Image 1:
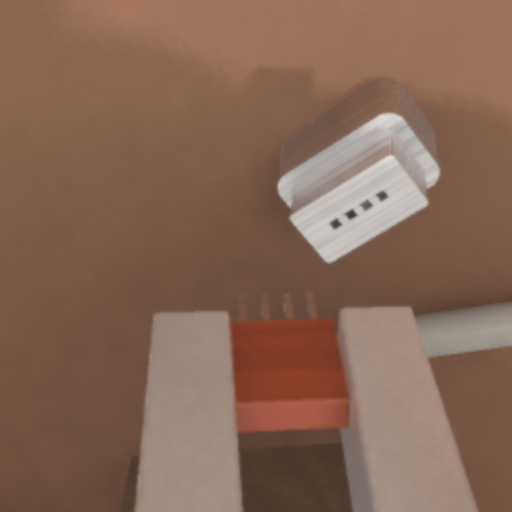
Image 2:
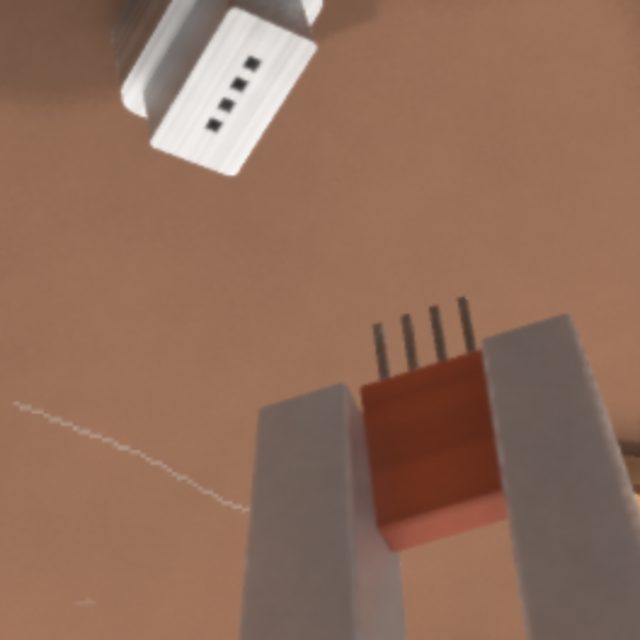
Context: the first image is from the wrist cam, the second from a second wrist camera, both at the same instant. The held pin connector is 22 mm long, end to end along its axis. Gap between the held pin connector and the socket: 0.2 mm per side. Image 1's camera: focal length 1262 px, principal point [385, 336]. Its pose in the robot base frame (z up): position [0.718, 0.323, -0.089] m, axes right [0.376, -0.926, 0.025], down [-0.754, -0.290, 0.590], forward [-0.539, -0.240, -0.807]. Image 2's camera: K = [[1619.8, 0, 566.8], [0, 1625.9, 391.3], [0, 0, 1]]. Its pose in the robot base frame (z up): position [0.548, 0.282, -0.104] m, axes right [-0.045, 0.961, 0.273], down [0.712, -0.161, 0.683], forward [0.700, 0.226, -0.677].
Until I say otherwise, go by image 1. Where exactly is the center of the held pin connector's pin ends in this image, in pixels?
[275, 296]
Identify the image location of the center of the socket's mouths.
[358, 210]
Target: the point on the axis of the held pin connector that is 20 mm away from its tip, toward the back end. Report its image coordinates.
[290, 403]
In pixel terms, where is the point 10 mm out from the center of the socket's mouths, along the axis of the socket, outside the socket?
[359, 250]
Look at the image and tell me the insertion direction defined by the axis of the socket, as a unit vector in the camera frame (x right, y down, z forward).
[-0.02, -0.59, 0.81]
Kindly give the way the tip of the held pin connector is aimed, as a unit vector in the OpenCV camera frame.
[-0.15, -0.55, 0.82]
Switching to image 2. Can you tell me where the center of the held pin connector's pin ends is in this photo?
[420, 313]
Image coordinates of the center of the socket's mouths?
[232, 95]
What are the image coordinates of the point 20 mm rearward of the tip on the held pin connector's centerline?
[449, 499]
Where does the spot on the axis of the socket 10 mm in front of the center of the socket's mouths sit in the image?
[247, 157]
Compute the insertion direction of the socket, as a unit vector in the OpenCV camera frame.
[-0.27, -0.68, 0.68]
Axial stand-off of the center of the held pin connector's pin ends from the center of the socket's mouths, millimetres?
30.9 mm
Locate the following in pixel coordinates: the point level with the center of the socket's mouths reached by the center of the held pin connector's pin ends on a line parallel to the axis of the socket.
[353, 107]
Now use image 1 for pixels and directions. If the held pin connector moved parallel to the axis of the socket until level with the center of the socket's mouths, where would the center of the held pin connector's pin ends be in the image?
[285, 164]
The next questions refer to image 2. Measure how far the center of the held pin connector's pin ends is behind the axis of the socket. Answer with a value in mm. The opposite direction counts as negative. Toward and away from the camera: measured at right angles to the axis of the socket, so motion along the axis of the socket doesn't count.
4.9
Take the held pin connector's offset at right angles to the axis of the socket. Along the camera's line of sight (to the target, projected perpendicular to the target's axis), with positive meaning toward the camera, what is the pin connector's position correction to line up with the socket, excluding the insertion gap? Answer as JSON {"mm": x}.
{"mm": 4.9}
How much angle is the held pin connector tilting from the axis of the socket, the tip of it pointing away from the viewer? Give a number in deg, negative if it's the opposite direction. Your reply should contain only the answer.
-3.8
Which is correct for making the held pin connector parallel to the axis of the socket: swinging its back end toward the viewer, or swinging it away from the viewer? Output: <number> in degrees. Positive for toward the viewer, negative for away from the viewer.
3.8
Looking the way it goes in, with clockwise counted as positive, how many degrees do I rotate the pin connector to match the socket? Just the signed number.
-37.9
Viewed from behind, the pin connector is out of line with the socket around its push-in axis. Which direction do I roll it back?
Counterclockwise
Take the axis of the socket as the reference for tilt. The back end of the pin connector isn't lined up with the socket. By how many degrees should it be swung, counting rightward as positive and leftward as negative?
+6.3°
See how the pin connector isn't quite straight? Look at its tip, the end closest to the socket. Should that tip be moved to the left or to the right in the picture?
Left
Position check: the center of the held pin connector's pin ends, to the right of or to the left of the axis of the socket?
right
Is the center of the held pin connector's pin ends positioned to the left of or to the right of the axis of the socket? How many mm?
right, 10.8 mm
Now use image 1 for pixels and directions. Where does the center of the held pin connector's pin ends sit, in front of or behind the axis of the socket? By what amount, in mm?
in front, 6.6 mm
